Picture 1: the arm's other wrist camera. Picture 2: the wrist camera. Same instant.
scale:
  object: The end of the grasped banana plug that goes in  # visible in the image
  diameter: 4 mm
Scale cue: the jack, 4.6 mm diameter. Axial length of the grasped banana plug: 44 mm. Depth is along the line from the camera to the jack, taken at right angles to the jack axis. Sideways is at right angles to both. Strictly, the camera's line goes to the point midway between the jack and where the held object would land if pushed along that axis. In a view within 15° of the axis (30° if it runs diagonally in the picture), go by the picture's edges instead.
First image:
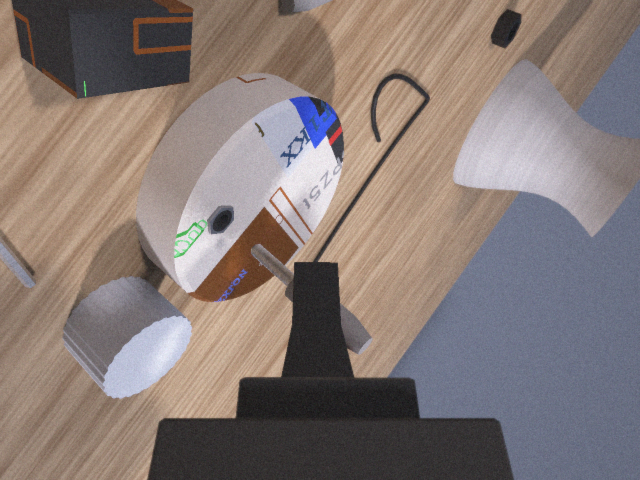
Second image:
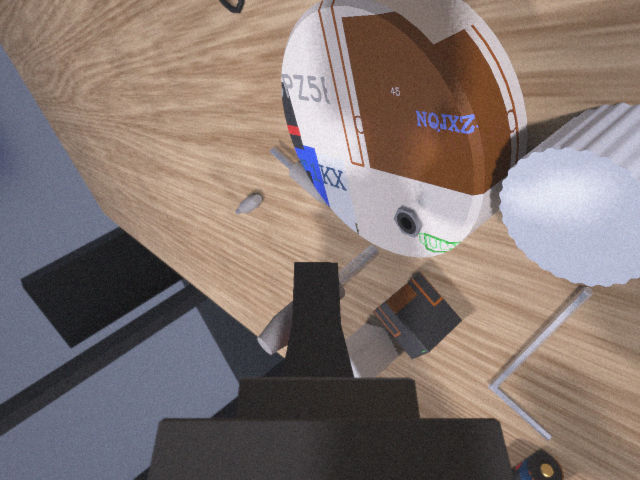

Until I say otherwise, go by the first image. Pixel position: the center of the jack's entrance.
(222,220)

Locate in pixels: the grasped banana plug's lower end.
(254,248)

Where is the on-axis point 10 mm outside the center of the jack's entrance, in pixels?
(244,237)

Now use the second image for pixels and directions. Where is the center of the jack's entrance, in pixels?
(406,223)

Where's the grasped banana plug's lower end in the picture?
(374,249)

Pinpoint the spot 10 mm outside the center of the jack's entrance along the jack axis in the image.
(384,239)

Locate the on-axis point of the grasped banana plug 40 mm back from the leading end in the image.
(276,335)

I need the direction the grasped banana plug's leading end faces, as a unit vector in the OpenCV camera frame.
[0.70, -0.55, 0.45]

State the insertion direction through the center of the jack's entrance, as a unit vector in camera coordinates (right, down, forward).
[0.74, -0.51, 0.43]

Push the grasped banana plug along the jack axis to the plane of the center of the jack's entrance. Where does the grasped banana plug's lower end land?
(408,224)

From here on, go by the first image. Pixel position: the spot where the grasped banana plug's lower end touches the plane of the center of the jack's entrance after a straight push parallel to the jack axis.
(220,222)

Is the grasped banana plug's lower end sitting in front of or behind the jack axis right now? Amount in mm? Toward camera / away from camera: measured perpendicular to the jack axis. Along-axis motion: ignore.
In front, 0.3 mm

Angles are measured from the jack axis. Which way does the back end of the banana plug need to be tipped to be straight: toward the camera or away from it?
The back end needs to be tipped away from the camera.

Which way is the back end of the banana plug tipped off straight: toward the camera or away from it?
The back end is tipped toward the camera.

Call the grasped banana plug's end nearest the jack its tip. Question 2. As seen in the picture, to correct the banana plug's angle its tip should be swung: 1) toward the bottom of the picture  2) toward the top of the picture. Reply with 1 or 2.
1

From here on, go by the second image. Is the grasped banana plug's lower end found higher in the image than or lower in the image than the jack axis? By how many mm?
Lower, 0.7 mm

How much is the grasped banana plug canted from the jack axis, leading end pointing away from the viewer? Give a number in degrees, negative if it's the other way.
+1

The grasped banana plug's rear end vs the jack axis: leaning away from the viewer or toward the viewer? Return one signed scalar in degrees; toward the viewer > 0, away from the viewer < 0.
+1
